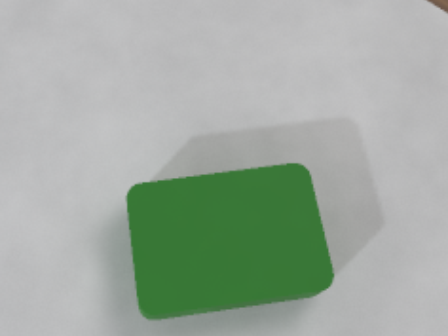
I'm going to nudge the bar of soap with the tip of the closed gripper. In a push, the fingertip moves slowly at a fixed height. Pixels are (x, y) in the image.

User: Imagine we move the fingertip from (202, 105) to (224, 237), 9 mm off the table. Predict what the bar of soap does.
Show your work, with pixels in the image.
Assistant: In the image, it goes mostly down.
The center of mass is at (225, 240).
The push's line passes through the center of mass.
Pushing down, through the center of mass, slides it with almost no turn.
Answer: It slides along with almost no turn.
